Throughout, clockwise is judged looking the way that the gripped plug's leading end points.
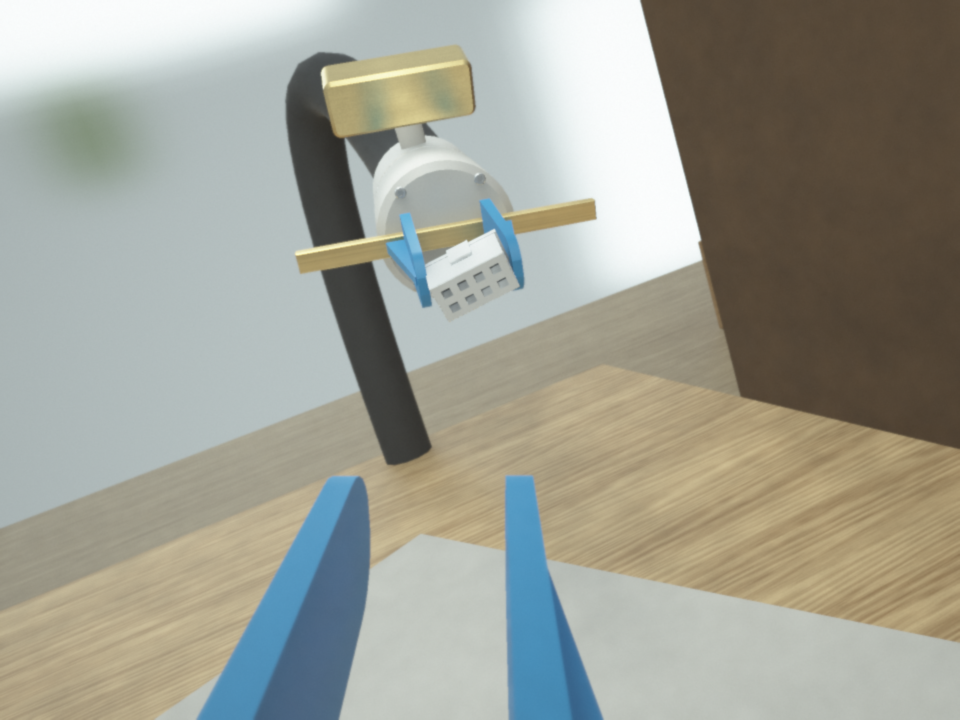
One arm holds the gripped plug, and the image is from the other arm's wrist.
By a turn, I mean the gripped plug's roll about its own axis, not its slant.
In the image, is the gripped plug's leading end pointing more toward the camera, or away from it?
toward

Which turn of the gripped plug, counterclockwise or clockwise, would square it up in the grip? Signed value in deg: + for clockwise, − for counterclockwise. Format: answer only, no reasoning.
-19

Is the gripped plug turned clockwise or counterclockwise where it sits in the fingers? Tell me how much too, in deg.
19° clockwise
